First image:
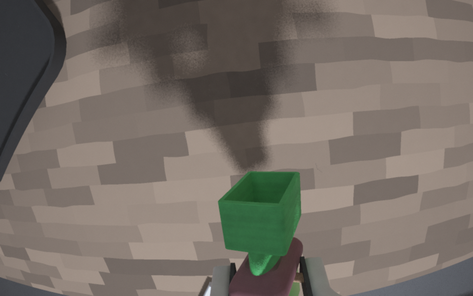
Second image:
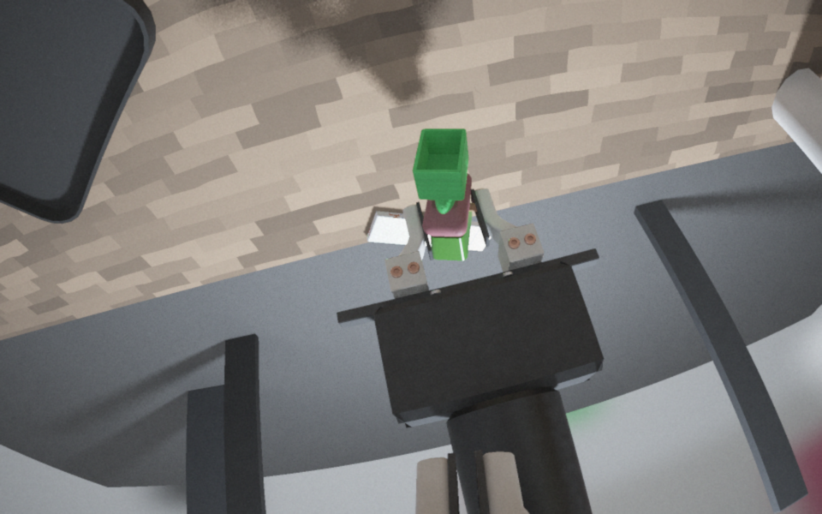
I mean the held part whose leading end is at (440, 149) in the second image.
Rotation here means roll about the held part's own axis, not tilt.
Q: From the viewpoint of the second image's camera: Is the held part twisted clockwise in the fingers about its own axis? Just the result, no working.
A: Yes
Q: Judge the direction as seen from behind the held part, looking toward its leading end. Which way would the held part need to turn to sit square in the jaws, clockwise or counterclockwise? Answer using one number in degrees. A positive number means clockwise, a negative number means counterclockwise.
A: +19
